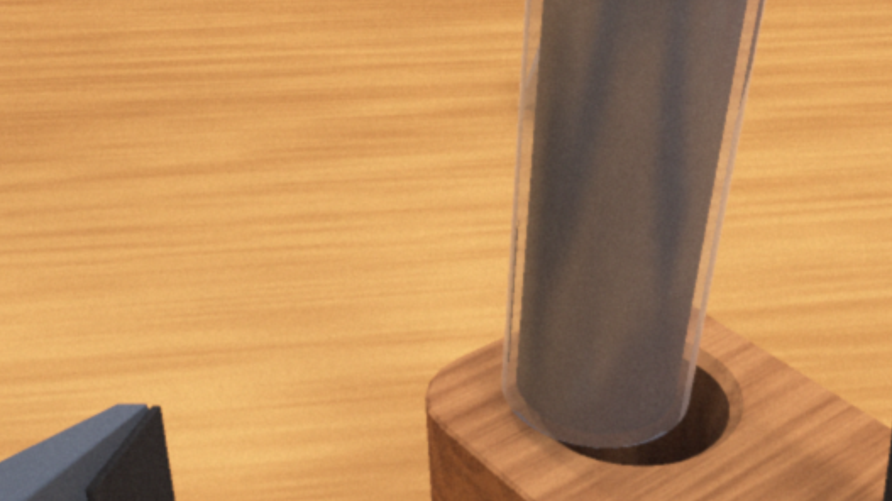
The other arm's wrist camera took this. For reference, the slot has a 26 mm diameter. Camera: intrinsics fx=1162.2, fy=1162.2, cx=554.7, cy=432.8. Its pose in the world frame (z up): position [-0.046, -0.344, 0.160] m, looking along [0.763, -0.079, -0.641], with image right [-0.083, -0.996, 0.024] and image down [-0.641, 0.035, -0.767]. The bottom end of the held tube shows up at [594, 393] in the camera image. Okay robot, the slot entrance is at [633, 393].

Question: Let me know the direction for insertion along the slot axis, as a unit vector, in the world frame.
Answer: [0.00, 0.00, -1.00]
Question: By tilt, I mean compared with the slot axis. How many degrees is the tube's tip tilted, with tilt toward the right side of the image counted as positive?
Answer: -3°
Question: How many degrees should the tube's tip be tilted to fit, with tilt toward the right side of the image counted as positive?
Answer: 3°
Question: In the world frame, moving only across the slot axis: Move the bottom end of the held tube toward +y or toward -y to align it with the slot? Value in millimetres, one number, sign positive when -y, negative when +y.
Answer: 5.4
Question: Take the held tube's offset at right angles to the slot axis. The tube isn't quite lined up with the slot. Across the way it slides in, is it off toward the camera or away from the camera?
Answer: toward
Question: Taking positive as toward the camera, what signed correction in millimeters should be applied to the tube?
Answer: -1.4 mm
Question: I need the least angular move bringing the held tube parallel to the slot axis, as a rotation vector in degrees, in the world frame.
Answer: [-3, 0, 0]
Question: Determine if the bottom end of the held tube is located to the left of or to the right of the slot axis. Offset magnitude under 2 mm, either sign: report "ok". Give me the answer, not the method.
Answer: Left
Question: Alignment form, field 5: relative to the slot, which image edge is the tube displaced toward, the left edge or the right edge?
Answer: Left edge
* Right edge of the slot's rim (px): [731, 400]
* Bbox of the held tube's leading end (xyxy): [510, 344, 678, 447]
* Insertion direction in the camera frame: [-0.02, 0.77, 0.64]
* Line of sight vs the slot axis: 52 degrees
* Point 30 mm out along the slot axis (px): [651, 191]
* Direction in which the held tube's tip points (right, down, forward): [-0.08, 0.77, 0.63]
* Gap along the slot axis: 0.8 mm
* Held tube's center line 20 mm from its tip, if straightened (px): [602, 262]
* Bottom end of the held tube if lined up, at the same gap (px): [634, 389]
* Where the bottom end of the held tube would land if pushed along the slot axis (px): [594, 397]
